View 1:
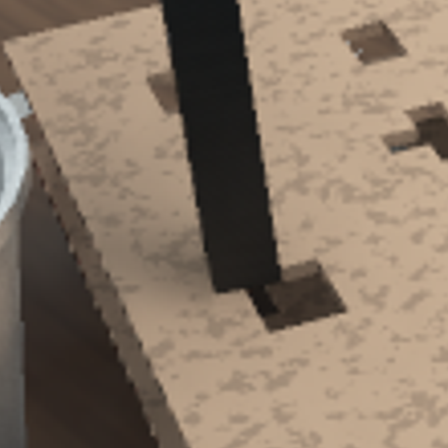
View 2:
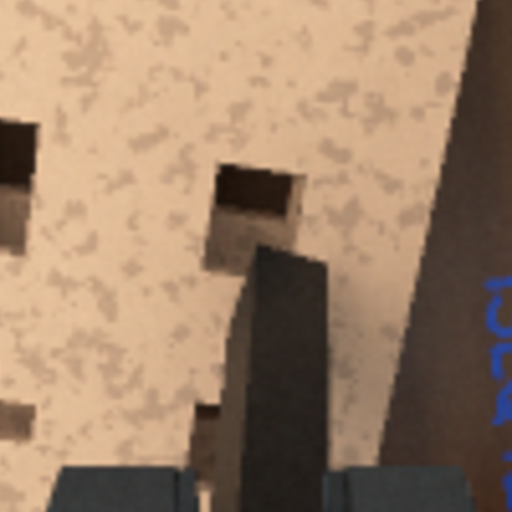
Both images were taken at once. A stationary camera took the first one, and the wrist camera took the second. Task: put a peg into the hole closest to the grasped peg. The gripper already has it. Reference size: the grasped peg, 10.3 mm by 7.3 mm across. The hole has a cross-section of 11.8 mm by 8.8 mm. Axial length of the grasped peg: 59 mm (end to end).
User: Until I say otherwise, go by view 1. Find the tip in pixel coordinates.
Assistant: (243, 267)

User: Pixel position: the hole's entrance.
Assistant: (293, 295)

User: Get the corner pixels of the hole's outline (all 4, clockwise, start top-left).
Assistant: (238, 279), (316, 258), (349, 311), (268, 333)

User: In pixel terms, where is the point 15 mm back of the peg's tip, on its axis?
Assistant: (221, 140)

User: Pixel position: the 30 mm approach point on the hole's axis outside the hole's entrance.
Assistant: (249, 36)

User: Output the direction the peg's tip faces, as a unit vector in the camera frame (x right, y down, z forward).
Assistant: [0.08, 0.83, 0.56]

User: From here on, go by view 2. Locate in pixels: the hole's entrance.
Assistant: (253, 224)

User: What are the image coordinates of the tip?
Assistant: (277, 295)

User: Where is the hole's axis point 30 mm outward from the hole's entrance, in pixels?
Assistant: (252, 372)

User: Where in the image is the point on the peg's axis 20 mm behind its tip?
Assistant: (272, 404)

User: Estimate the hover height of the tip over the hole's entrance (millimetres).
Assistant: 0.5

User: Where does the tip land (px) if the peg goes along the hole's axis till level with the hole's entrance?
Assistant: (277, 293)

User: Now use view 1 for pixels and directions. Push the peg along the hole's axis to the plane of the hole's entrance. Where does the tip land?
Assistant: (243, 271)

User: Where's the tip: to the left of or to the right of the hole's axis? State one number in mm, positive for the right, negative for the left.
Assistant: -4.8

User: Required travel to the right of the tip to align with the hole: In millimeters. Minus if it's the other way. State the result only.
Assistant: 4.8

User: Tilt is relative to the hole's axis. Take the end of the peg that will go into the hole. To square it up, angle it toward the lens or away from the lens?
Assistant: Away from the lens

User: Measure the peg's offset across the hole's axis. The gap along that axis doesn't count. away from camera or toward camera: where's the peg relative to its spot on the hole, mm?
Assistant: away from camera, 6.3 mm

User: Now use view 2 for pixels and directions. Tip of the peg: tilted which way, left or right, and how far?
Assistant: 2° to the right

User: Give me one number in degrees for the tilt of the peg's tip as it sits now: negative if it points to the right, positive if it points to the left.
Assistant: -2°
